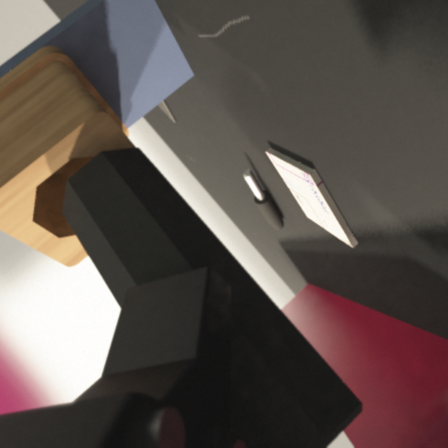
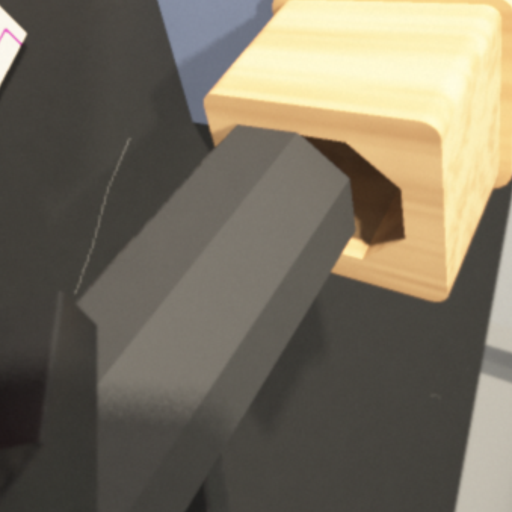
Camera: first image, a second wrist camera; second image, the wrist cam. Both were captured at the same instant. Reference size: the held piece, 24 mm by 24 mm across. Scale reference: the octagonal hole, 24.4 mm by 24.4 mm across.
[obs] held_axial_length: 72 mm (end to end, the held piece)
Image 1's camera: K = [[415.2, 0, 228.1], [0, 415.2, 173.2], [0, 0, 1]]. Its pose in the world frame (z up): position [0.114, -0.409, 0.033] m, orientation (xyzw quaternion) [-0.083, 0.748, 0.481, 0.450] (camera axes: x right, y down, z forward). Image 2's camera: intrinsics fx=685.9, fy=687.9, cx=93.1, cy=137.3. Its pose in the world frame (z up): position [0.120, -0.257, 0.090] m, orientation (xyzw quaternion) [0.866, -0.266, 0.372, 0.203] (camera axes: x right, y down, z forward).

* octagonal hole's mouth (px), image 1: (85, 197)
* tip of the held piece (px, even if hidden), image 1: (109, 186)
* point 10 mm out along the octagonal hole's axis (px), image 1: (101, 222)
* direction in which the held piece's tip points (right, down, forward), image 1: [-0.60, -0.60, 0.53]
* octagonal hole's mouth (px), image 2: (322, 197)
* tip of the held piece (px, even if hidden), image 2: (280, 187)
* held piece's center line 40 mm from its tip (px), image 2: (140, 374)
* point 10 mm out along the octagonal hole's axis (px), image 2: (295, 241)
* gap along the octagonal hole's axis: 1 mm
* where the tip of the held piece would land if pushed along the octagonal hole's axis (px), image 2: (283, 183)
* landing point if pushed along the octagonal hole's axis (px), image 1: (108, 183)
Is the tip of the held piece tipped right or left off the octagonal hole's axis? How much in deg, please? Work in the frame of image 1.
left, 1°
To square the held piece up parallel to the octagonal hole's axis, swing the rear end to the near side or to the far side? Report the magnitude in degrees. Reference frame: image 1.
near side, 4°
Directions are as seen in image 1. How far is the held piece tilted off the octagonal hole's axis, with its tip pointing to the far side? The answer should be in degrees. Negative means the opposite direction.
-4
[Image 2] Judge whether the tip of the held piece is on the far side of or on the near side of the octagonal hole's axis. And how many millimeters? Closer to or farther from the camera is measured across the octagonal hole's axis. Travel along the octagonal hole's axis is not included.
far side, 2 mm
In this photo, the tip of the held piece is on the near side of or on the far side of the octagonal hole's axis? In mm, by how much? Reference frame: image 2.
far side, 2 mm
